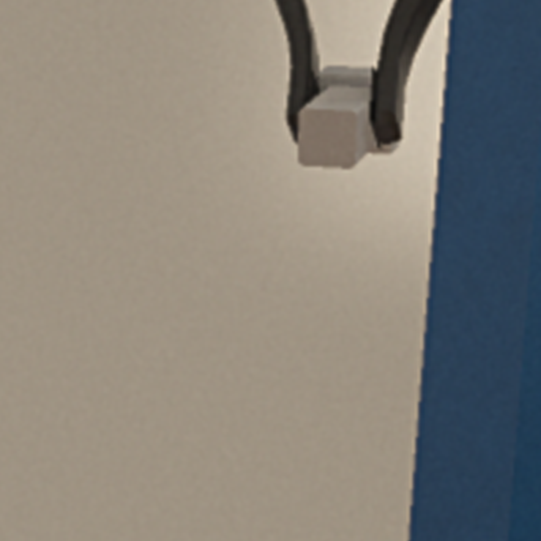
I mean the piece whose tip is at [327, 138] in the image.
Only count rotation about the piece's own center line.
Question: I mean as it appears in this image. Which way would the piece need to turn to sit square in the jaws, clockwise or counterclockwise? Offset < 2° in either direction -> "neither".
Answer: Counterclockwise
